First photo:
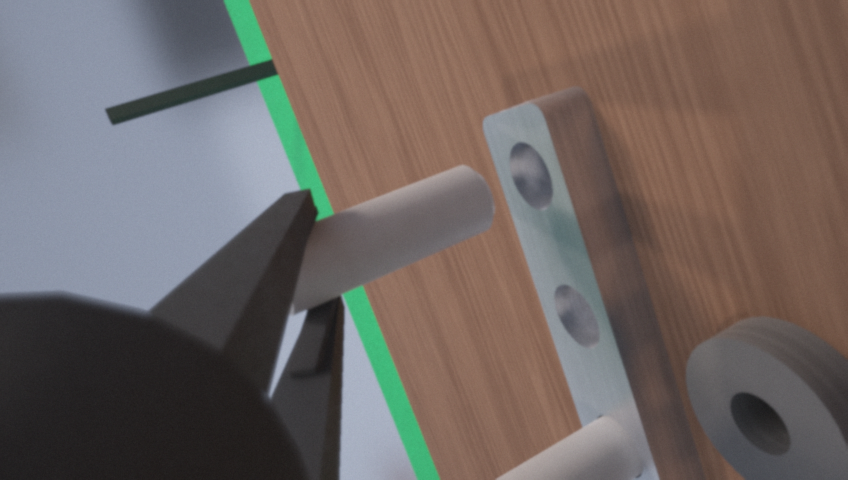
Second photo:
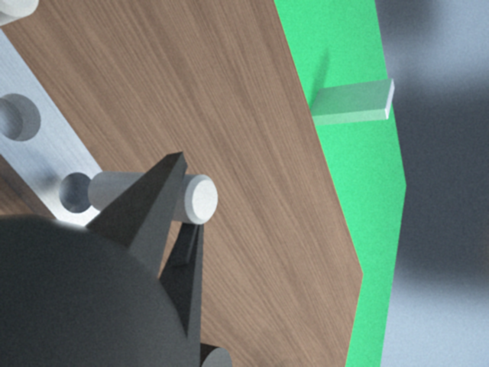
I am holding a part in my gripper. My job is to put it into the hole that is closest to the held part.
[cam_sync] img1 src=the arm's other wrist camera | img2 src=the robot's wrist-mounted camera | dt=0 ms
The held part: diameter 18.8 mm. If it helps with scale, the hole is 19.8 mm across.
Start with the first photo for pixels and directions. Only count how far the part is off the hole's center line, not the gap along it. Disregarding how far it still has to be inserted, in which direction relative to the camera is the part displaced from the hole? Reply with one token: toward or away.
away

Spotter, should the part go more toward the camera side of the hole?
Yes

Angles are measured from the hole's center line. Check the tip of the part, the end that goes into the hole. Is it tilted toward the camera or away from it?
Away from it
